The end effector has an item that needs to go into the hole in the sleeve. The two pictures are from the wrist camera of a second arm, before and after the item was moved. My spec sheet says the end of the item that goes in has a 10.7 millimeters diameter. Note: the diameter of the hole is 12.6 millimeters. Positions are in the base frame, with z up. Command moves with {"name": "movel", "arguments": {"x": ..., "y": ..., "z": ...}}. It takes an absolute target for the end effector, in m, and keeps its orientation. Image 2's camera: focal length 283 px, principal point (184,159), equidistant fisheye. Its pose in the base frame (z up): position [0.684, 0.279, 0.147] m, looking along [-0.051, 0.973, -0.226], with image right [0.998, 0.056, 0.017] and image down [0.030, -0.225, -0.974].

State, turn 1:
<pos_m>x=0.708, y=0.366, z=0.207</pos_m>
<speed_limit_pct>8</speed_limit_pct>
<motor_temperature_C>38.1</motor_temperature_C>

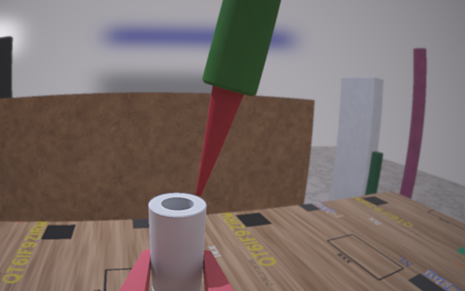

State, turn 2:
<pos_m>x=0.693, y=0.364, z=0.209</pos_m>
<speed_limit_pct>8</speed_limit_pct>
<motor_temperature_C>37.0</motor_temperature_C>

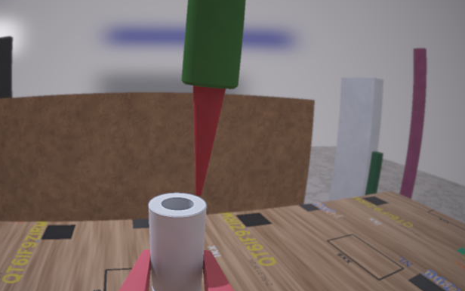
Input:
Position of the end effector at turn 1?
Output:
x=0.708, y=0.366, z=0.207
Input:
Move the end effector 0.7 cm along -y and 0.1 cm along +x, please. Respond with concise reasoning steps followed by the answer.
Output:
Now at x=0.693, y=0.364, z=0.209
Move by x=0.001, y=-0.007, z=0.000
x: 0.693 + 0.001 = 0.694
y: 0.364 - 0.007 = 0.357
z: 0.209 + 0.000 = 0.209
Answer: {"name": "movel", "arguments": {"x": 0.694, "y": 0.357, "z": 0.209}}
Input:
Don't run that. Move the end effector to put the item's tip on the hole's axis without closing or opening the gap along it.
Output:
{"name": "movel", "arguments": {"x": 0.685, "y": 0.369, "z": 0.209}}
